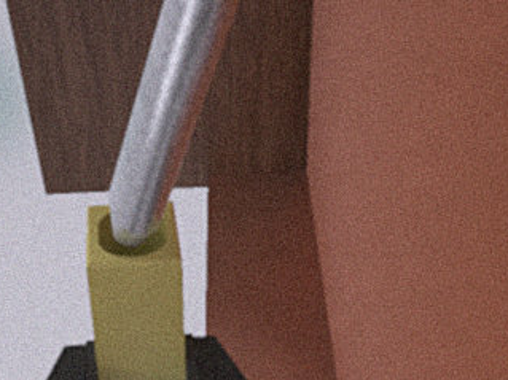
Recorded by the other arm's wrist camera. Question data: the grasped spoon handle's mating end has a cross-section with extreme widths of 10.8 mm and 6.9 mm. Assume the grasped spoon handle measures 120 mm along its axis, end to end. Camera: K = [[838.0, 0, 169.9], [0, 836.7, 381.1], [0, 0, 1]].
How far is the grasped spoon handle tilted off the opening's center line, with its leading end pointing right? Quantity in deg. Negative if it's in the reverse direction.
-18
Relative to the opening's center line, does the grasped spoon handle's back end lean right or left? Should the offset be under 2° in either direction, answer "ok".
right
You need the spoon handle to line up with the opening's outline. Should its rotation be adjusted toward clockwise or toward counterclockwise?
It should be adjusted toward clockwise.
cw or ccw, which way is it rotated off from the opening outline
ccw
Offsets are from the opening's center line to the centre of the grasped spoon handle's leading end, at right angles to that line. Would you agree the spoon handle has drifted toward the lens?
Yes
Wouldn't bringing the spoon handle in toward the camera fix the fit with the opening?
No
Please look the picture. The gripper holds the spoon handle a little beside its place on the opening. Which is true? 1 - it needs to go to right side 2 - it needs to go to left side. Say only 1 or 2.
1
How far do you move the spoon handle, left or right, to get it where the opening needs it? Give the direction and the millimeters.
0.7 mm right
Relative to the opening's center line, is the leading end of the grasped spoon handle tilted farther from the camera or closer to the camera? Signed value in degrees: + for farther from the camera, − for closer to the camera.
7
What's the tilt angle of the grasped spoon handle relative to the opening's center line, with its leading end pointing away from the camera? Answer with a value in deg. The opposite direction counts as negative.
7
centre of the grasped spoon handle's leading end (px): [126, 231]
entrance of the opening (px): [131, 231]
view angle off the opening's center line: 59°
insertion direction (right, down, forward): [0.03, 0.75, 0.66]
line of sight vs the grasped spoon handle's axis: 54°
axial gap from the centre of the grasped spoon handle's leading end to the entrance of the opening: 1.4 mm
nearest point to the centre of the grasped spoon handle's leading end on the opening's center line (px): [131, 222]
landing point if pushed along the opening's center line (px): [127, 240]
